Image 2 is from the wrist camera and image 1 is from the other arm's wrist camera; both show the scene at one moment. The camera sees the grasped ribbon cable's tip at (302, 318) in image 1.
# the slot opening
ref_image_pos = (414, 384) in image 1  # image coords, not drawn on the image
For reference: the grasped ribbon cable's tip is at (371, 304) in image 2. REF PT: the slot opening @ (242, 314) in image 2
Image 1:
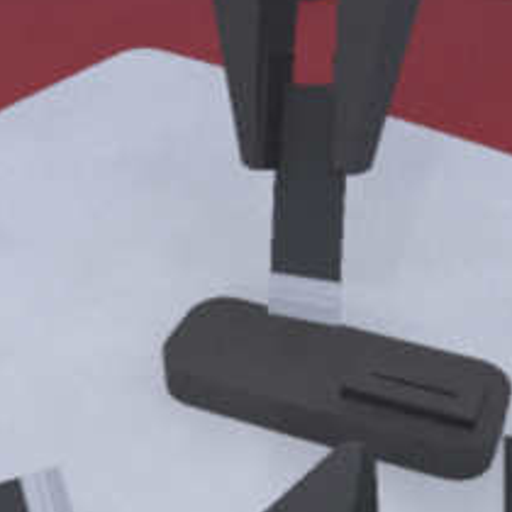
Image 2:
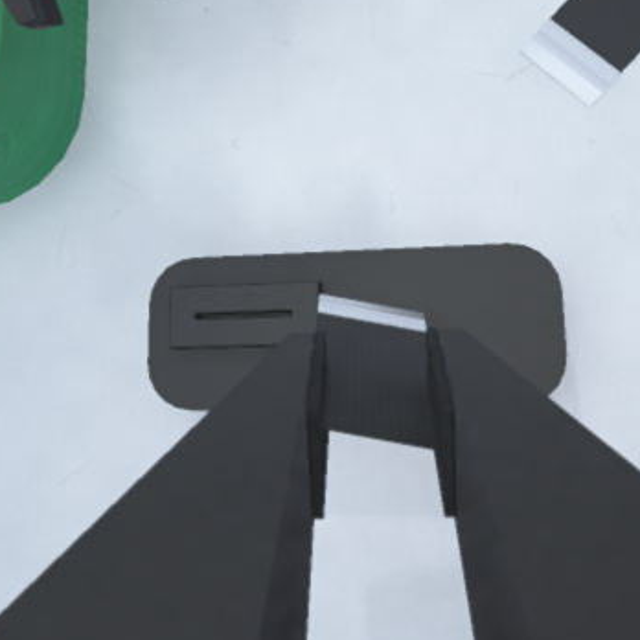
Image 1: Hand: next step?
Tilt the grasped ribbon cable's back end 27° nearer to the camera, pivoting on its leading end. Roll it 14° anticlockwise, as seen from its back end. Move the grasped ribbon cable 27.8 mm to the right and 8.3 mm nearer to the camera. Then guide it straight in.
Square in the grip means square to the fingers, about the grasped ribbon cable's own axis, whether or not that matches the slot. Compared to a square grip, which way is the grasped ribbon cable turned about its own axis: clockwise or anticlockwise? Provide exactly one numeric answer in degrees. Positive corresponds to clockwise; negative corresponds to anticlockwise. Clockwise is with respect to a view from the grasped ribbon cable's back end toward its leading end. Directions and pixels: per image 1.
13
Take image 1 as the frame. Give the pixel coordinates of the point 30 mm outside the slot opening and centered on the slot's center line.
(426, 283)
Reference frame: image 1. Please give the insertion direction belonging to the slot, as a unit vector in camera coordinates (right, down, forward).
[-0.05, 0.78, 0.62]
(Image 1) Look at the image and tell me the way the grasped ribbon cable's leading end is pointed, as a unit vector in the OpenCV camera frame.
[-0.06, 0.98, 0.20]
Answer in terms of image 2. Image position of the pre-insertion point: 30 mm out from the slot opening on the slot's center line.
(197, 298)
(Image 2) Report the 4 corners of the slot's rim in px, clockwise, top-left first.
(195, 313), (291, 310), (291, 315), (195, 318)
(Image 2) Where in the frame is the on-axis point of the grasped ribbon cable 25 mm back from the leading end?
(373, 353)
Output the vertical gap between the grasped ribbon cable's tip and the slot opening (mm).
11.2
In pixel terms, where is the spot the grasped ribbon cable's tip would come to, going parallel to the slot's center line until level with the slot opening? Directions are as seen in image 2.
(379, 310)
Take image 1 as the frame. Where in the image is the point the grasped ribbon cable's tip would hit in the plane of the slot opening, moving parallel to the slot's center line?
(302, 354)
